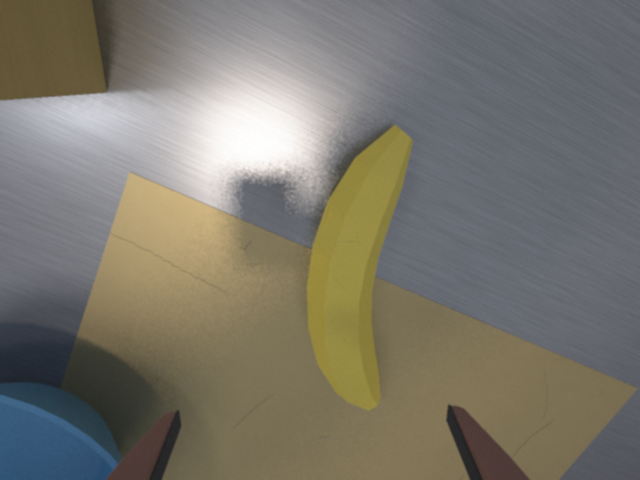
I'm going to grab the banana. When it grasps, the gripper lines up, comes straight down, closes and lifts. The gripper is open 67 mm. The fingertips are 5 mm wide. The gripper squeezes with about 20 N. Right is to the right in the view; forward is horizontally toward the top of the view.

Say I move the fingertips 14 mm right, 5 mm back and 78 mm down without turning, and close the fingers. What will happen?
It's held firmly, and lifts cleanly.

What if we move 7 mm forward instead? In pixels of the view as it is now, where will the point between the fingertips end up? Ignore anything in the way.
[314, 390]

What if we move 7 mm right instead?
[344, 414]

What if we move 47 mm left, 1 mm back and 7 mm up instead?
[115, 442]
